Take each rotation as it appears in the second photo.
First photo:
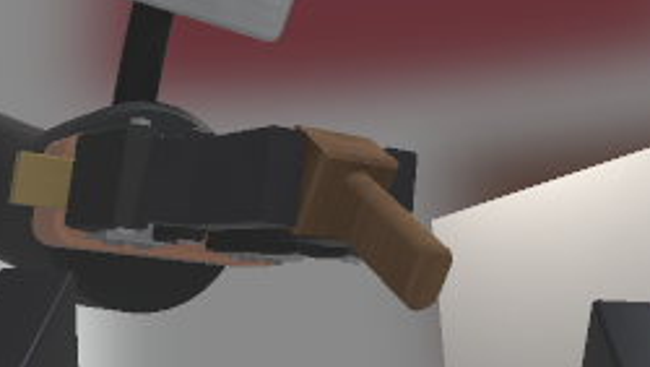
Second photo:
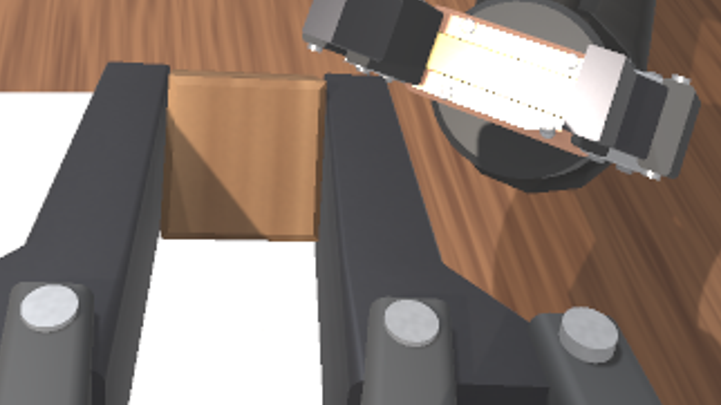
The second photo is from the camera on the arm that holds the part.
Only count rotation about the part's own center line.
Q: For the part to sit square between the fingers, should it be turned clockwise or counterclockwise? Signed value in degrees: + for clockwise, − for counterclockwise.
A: +0.6
